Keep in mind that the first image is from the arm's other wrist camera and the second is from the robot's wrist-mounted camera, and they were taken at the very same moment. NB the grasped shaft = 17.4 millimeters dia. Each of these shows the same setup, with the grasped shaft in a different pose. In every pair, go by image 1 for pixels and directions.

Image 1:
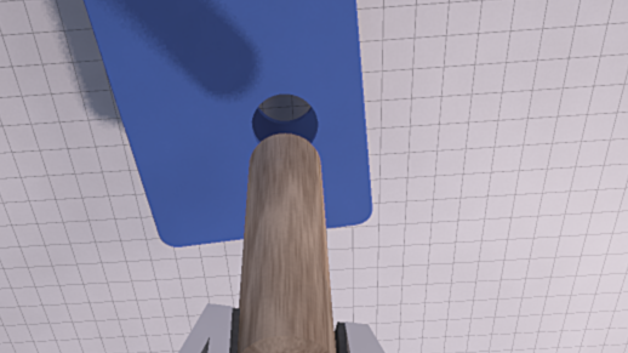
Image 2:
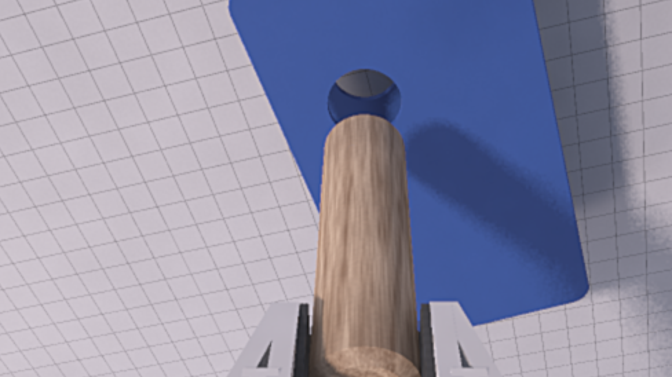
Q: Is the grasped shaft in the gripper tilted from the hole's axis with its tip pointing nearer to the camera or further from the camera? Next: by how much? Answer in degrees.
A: 0°
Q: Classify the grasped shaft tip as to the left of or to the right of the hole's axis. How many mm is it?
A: 0.0 mm
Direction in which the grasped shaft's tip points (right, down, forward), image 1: [0.00, -0.66, 0.75]

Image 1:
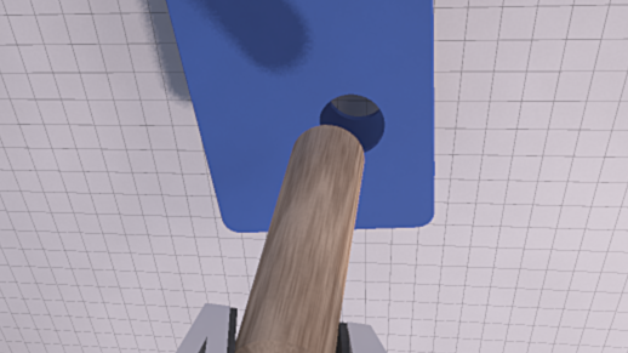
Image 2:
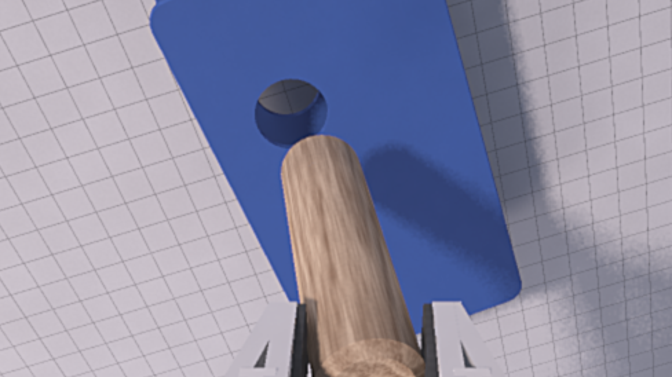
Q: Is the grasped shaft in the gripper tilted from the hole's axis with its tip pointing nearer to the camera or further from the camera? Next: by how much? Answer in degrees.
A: 0°
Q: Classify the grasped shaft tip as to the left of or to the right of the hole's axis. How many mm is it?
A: Left, 4.3 mm
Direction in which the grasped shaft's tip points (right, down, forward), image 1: [0.16, -0.69, 0.70]

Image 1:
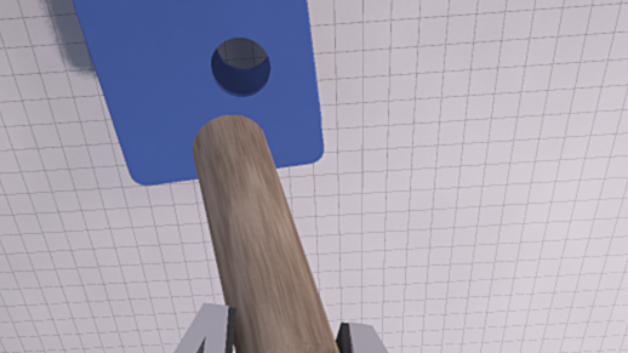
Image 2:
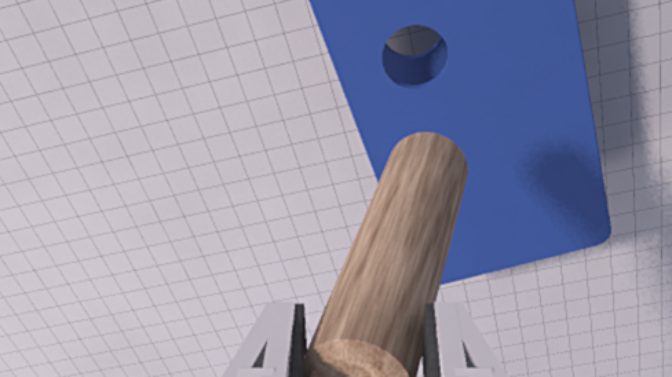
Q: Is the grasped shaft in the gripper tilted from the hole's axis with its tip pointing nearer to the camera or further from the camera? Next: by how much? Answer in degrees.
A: Nearer, 4°
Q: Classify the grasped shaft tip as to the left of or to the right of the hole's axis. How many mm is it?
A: Left, 0.8 mm
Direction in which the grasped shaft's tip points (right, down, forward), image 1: [-0.20, -0.72, 0.67]

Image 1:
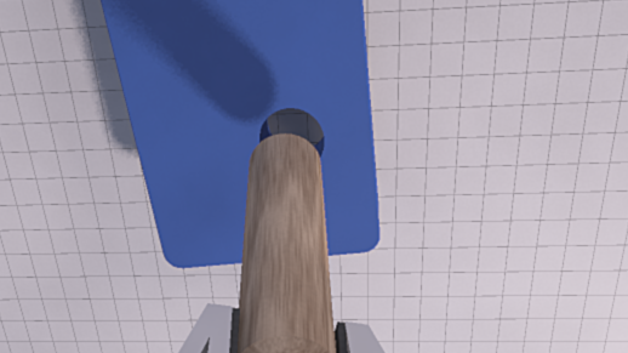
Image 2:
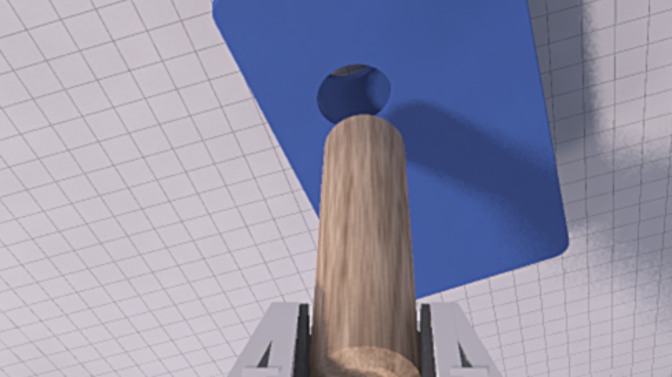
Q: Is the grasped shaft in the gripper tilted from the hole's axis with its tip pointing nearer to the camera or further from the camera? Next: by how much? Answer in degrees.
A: Nearer, 9°
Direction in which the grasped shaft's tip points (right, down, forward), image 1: [0.00, -0.66, 0.75]

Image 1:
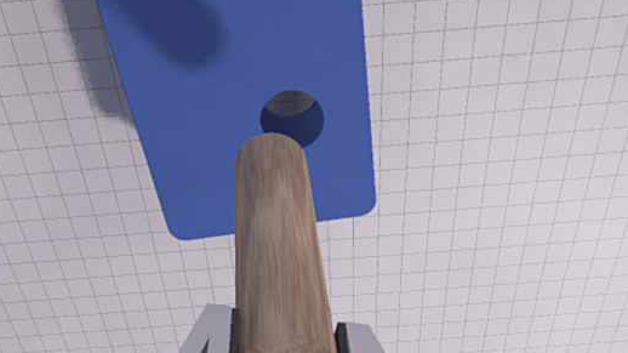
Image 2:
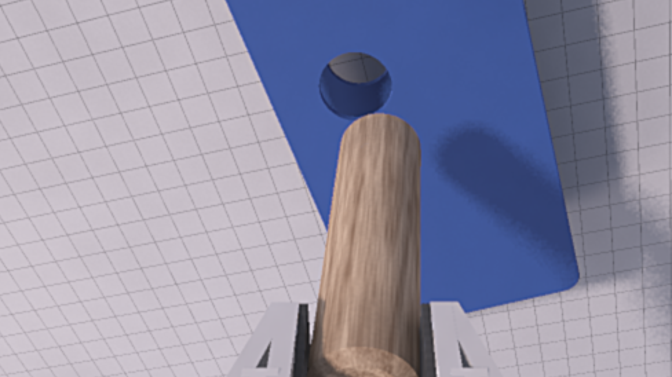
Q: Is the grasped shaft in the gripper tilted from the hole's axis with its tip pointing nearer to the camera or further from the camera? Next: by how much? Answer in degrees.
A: Further, 1°
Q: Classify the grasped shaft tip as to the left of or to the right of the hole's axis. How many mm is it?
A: Left, 6.1 mm
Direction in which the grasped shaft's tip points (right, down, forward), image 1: [-0.05, -0.66, 0.75]

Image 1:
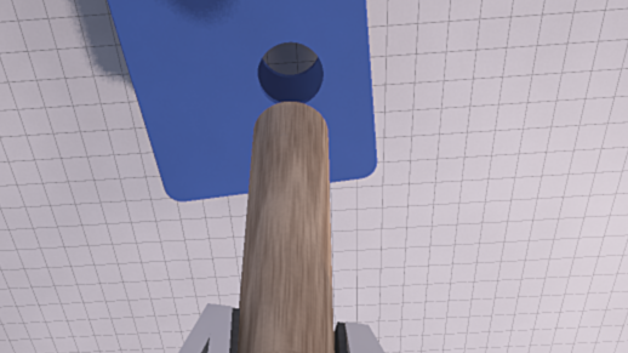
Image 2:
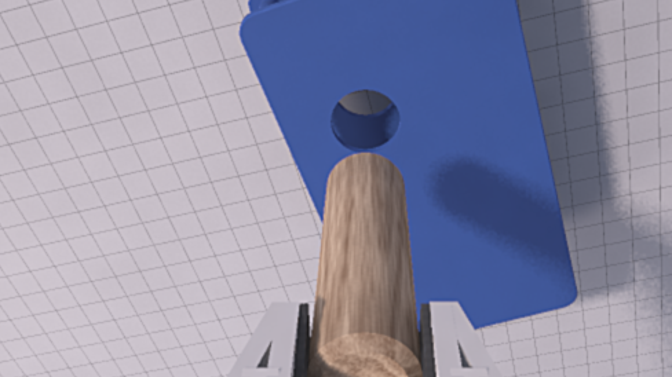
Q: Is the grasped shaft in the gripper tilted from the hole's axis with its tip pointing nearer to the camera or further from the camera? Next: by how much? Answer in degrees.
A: Nearer, 8°
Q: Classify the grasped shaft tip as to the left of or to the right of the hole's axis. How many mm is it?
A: Left, 0.1 mm
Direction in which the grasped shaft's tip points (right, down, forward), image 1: [0.02, -0.77, 0.64]
